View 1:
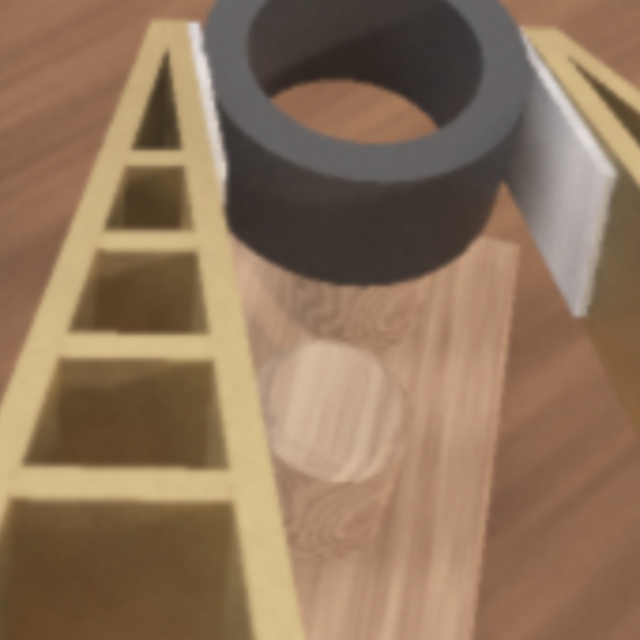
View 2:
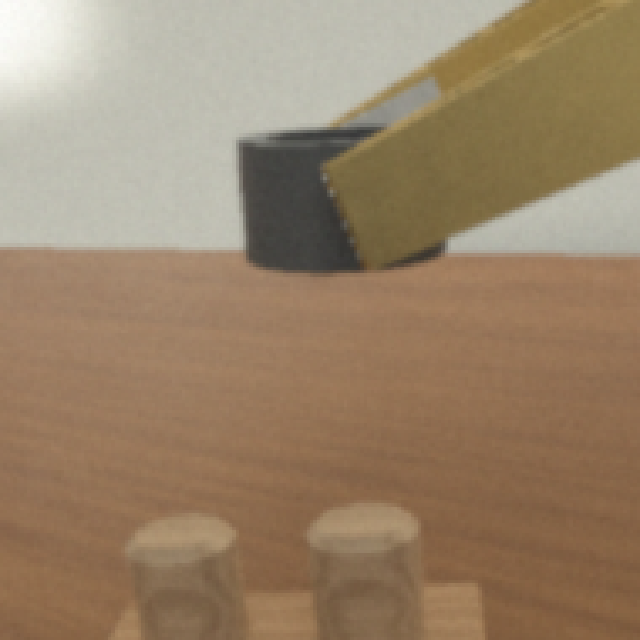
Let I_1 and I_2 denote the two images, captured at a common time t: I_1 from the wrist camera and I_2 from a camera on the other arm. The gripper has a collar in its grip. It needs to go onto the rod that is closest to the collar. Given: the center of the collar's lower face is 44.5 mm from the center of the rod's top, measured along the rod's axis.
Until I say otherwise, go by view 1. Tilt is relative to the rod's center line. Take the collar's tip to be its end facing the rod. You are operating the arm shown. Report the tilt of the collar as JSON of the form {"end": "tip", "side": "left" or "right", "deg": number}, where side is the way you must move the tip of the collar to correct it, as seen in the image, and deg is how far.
{"end": "tip", "side": "left", "deg": 2}
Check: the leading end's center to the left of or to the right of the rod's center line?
Left
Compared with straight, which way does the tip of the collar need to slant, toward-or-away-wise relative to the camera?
Toward the camera
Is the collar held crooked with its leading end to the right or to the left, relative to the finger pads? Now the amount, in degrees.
Right, 3°
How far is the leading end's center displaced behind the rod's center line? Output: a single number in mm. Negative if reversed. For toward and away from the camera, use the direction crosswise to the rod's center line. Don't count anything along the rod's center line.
-2
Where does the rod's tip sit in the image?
(334, 399)
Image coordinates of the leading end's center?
(345, 161)
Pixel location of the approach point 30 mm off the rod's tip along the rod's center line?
(376, 249)
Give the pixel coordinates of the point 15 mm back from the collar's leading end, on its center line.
(362, 60)
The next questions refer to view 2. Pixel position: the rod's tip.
(361, 519)
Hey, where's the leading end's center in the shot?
(345, 253)
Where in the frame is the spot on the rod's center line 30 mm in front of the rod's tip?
(345, 345)
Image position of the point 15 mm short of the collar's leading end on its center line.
(341, 143)
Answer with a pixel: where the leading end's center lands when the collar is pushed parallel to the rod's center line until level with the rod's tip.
(370, 531)
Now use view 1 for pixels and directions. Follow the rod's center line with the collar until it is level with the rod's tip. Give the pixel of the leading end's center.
(289, 399)
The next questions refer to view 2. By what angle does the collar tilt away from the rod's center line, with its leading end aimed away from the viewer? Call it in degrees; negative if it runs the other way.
2
